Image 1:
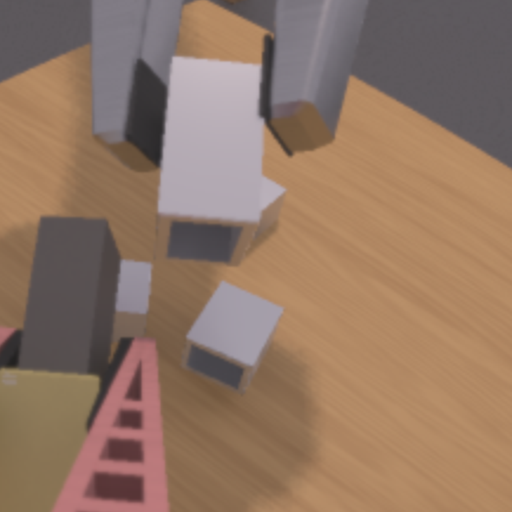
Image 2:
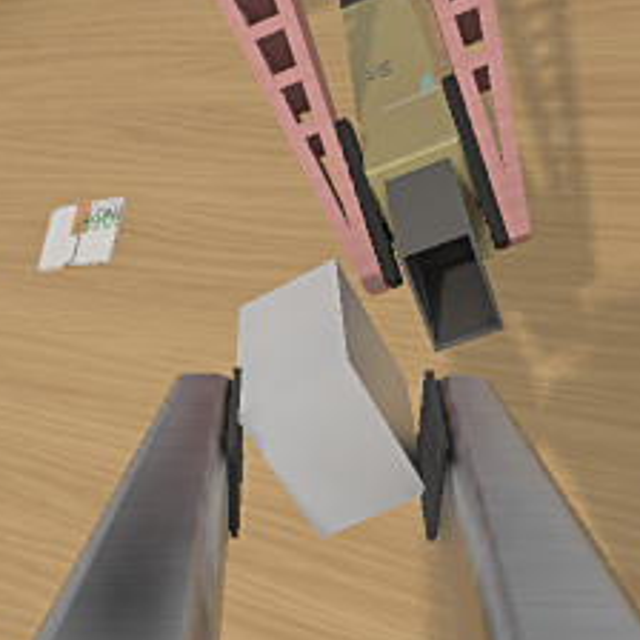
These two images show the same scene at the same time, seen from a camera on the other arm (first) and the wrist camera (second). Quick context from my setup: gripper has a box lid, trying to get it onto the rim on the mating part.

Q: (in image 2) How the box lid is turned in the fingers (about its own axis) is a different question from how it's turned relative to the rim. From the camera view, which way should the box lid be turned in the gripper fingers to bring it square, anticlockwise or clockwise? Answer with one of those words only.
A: clockwise
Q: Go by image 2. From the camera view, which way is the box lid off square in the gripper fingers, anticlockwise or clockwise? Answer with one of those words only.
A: anticlockwise
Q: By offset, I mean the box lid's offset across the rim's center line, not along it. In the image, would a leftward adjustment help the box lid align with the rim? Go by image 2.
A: No
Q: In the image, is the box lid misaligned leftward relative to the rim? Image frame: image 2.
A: Yes
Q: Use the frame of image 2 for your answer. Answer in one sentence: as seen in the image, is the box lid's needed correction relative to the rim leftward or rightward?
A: Its needed correction is rightward.
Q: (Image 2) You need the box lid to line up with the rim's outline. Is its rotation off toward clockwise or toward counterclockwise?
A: It's off toward counterclockwise.
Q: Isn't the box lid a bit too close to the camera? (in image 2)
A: No
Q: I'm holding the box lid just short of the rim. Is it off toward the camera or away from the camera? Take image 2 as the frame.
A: It's off away from the camera.
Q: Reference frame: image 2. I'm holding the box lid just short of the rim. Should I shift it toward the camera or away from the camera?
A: I should shift it toward the camera.
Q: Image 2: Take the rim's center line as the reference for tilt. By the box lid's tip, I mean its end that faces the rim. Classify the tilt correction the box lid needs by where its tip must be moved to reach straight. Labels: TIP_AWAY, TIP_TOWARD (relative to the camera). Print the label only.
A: TIP_TOWARD
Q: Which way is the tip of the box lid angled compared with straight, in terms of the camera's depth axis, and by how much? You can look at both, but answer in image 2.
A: Away from the camera, 1.7°
